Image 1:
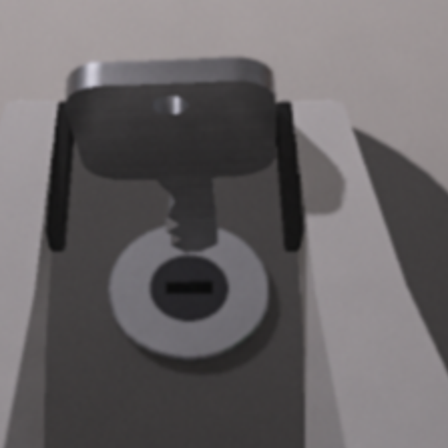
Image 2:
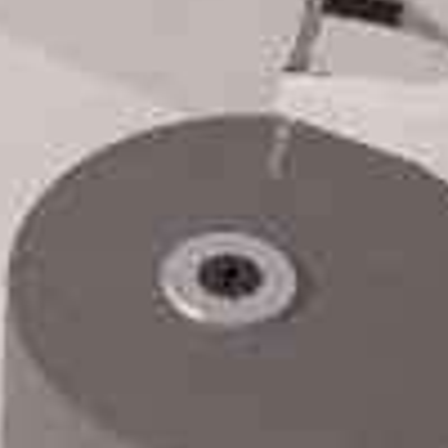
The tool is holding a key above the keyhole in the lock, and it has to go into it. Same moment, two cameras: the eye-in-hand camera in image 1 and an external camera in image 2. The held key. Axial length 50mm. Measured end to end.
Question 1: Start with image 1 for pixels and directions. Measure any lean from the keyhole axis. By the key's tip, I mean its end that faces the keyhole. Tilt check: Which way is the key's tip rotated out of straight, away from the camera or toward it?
The tip is rotated 6° away from the camera.

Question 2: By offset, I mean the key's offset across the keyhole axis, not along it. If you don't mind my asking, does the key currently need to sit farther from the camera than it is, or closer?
farther

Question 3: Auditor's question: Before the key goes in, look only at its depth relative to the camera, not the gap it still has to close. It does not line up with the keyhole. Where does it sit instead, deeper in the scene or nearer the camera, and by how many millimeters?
Nearer the camera, 6.1 mm

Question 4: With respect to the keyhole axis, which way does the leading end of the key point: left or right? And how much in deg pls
4° right

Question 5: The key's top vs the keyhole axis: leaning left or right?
left
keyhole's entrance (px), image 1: (189, 287)
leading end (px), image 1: (192, 246)
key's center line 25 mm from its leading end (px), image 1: (181, 174)
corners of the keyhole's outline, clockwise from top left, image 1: (165, 281), (212, 281), (212, 293), (165, 294)
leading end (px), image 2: (271, 178)
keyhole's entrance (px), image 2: (230, 276)
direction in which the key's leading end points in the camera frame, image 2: [-0.07, 0.66, 0.75]
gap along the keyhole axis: 27.7 mm
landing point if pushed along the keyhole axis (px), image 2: (259, 281)
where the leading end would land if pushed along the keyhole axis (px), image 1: (190, 318)
